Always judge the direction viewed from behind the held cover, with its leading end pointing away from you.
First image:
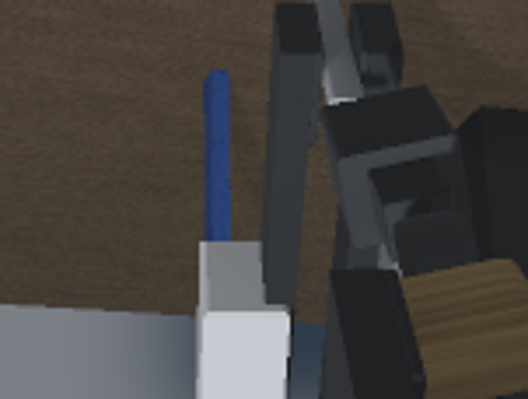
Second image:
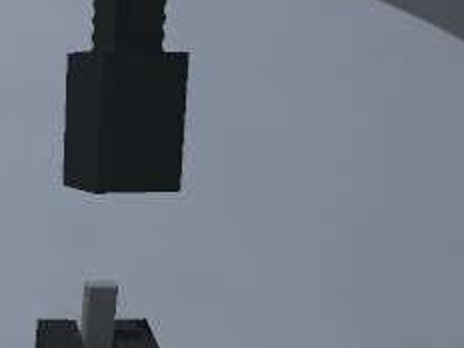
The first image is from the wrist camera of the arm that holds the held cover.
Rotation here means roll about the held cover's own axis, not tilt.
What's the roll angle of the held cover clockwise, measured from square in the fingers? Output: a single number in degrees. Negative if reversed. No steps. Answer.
-12
